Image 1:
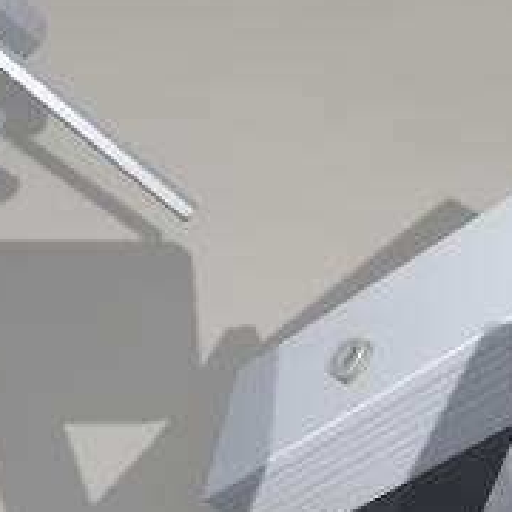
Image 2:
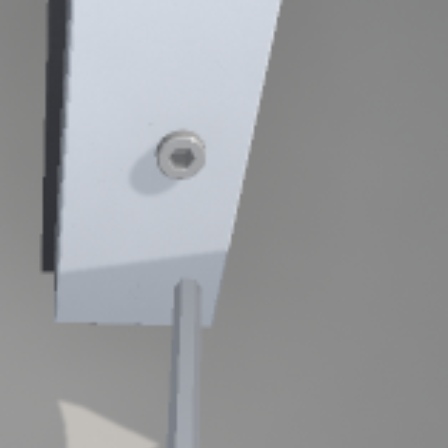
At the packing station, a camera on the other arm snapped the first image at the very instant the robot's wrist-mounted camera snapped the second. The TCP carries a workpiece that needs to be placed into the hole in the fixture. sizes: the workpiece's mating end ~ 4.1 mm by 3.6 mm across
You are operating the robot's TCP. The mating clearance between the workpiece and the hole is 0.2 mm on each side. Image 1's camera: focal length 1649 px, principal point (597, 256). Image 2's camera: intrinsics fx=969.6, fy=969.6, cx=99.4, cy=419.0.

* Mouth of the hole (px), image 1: (346, 356)
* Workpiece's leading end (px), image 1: (192, 213)
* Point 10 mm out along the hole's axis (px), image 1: (306, 328)
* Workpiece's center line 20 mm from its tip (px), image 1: (103, 140)
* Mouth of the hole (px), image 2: (181, 159)
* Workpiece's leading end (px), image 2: (187, 287)
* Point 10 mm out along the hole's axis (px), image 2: (187, 190)
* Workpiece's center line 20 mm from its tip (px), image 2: (185, 381)
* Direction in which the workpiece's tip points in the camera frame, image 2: [0.08, -0.74, 0.67]
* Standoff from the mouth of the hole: 40.9 mm
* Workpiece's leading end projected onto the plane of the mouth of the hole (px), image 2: (165, 141)
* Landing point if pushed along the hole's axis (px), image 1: (362, 335)
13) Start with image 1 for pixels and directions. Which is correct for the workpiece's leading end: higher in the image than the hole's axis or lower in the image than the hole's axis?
Higher
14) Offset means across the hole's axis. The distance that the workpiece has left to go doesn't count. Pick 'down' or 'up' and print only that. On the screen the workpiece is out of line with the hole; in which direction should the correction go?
down
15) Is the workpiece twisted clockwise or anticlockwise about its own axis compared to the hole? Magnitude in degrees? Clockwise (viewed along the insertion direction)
Can't tell exactly from this view: somewhere between 21° clockwise and 9° anticlockwise. I'd look again from closer, or from another side.
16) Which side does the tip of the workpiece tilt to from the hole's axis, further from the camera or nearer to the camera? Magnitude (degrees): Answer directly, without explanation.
Nearer, 6°
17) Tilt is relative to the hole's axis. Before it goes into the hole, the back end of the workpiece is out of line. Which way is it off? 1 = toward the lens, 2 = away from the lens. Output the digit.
2
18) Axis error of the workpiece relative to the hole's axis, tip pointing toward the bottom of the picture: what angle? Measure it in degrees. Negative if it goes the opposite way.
4
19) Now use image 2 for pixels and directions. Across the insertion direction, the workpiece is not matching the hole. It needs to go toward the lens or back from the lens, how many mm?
Back from the lens, 4.4 mm.
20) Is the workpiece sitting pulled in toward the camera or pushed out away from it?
Pulled in toward the camera, 4.4 mm.
